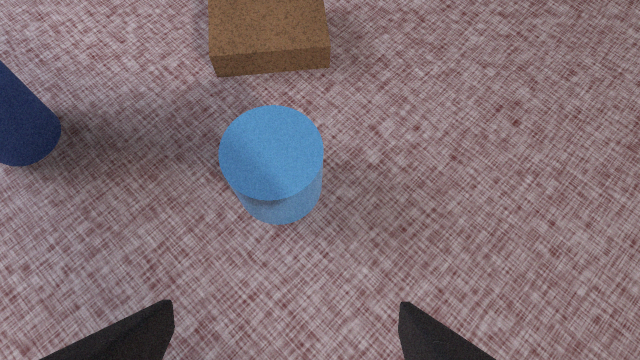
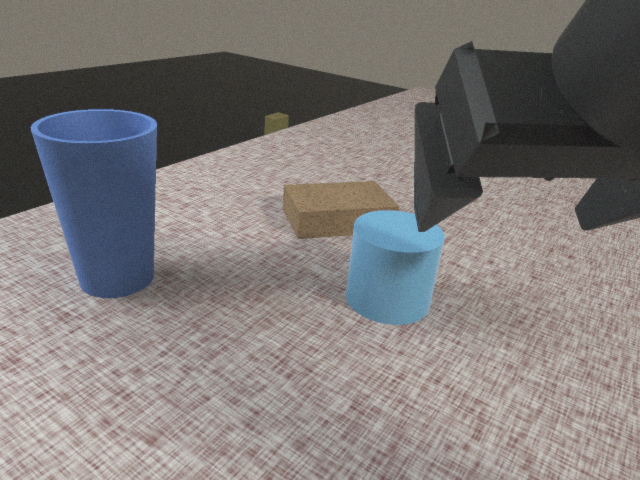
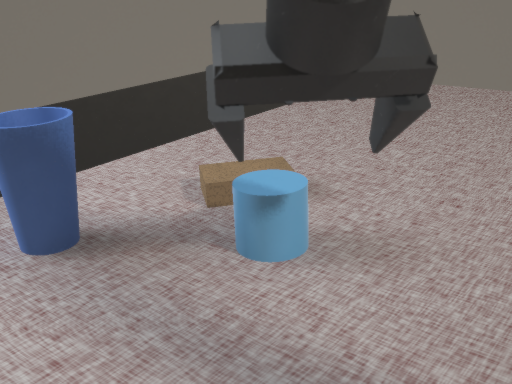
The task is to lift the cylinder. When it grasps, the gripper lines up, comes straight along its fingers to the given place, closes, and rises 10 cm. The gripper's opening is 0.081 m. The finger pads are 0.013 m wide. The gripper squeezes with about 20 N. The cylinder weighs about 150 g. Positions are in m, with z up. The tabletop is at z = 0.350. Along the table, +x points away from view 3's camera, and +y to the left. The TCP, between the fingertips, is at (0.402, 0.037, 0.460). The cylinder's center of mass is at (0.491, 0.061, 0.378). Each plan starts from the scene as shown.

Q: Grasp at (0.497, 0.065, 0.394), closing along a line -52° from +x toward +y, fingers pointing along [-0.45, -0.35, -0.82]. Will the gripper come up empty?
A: No.

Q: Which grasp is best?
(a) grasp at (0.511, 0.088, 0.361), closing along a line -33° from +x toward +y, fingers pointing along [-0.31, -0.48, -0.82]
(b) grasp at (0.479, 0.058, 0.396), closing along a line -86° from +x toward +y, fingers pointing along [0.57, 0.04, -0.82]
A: (b)

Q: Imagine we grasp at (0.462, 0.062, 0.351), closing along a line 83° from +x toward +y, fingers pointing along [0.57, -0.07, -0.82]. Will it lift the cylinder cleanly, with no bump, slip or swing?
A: No.

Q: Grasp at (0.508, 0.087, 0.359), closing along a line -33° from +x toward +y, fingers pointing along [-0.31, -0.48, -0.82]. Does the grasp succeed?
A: No.

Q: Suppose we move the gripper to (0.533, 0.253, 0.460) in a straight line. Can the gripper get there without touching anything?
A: No.

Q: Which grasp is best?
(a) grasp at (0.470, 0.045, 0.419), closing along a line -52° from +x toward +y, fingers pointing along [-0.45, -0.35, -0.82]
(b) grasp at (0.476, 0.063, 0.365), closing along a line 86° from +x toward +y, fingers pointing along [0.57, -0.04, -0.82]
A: (b)

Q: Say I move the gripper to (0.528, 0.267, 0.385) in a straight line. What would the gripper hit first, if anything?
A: The cup

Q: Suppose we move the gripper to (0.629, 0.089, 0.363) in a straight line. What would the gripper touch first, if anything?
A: The sponge
